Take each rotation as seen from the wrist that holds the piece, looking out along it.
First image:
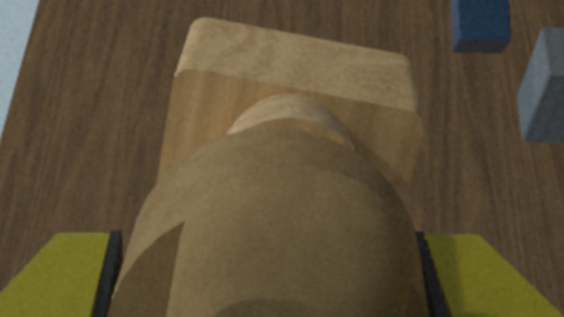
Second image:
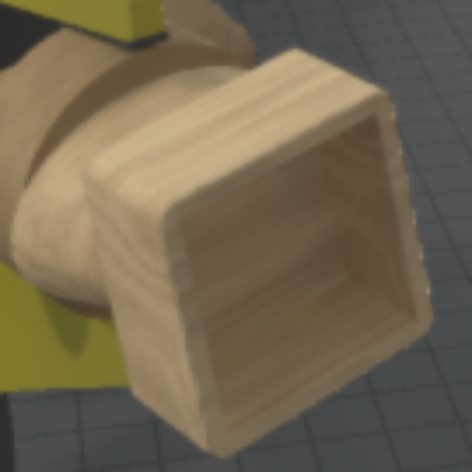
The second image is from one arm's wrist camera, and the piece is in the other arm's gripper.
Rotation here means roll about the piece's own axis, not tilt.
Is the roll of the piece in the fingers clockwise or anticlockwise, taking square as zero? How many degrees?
10 deg clockwise
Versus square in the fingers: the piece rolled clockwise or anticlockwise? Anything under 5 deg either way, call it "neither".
Clockwise
